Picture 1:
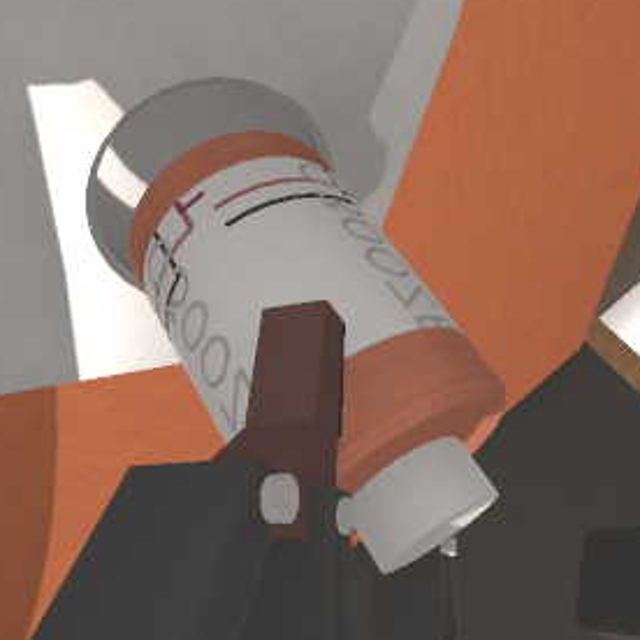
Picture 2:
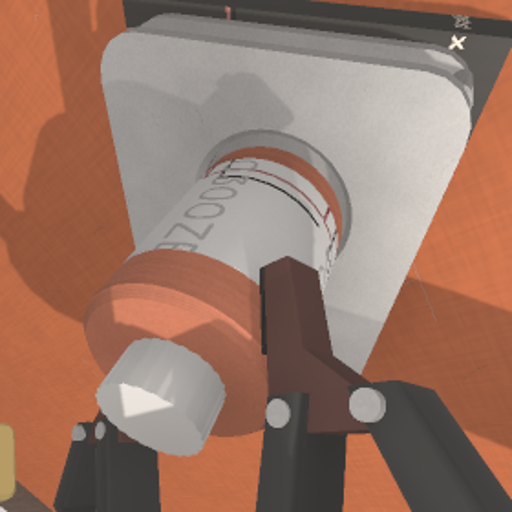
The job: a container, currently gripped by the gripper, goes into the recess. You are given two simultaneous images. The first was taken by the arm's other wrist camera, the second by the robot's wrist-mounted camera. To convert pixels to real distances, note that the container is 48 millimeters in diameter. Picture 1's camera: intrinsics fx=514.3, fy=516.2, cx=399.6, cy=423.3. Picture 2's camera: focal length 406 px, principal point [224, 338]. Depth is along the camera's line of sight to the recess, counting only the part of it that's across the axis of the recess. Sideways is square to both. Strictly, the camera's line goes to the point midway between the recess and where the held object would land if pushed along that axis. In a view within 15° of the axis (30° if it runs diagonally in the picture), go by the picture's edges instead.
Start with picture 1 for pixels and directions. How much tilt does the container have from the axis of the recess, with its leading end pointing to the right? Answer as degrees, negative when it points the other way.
-1
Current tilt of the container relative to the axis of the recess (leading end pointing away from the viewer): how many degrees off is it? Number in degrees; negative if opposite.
-3
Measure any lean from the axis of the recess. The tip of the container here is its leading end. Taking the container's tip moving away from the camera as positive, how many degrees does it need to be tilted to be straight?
3°
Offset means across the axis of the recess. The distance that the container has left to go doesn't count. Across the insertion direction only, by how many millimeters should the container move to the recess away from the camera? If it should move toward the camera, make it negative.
-2.1 mm
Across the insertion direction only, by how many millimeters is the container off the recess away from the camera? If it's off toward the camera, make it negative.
+2.1 mm
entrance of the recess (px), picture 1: [224, 210]
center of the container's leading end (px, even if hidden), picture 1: [240, 232]
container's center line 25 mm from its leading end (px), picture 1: [293, 311]
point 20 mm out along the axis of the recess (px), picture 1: [262, 270]
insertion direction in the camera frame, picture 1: [-0.52, -0.77, 0.37]
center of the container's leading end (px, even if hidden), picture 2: [267, 220]
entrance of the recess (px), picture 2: [268, 215]
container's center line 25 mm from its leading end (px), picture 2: [240, 265]
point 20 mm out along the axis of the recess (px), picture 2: [246, 249]
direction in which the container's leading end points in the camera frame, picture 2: [0.37, -0.69, 0.62]
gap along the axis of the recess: 5.4 mm
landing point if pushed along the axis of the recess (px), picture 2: [272, 212]
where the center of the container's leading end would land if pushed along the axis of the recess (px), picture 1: [230, 216]
